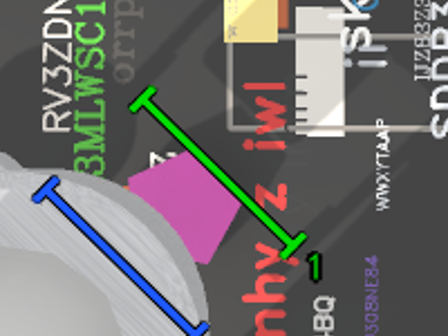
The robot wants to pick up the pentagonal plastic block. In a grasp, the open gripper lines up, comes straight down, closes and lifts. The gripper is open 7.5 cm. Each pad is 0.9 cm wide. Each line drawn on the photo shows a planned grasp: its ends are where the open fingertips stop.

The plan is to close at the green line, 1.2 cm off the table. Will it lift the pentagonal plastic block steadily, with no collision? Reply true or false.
true
